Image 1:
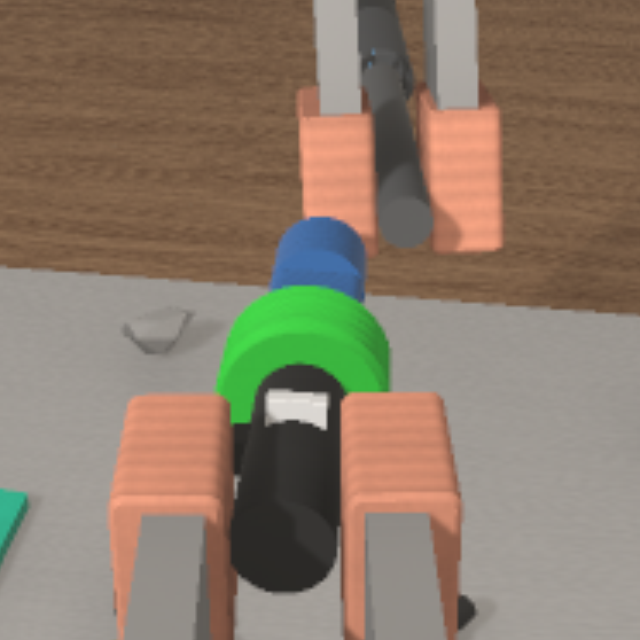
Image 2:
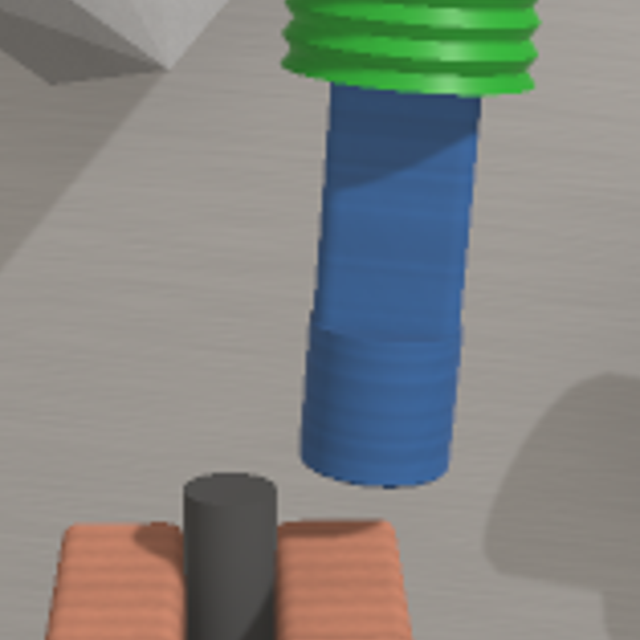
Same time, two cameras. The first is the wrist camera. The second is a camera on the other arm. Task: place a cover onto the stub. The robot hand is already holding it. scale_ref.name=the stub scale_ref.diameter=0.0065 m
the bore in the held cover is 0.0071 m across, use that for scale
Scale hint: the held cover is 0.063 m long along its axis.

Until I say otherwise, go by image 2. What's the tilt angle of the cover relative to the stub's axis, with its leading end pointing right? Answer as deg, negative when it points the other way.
-4
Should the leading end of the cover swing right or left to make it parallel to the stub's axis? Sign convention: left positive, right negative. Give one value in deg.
-4
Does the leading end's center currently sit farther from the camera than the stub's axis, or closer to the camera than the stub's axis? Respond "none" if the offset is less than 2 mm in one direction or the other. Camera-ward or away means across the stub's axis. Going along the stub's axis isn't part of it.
farther
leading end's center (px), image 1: [321, 257]
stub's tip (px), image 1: [406, 222]
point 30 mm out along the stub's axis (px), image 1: [425, 328]
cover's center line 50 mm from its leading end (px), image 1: [293, 468]
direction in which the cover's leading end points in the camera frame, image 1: [0.06, -0.42, 0.90]
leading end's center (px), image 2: [373, 462]
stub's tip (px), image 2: [229, 488]
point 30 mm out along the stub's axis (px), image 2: [226, 59]
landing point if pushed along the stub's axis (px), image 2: [373, 469]
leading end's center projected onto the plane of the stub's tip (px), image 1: [321, 255]
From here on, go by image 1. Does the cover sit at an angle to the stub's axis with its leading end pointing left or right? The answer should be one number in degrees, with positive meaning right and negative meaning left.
4
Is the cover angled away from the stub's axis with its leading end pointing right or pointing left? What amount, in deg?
right, 4°
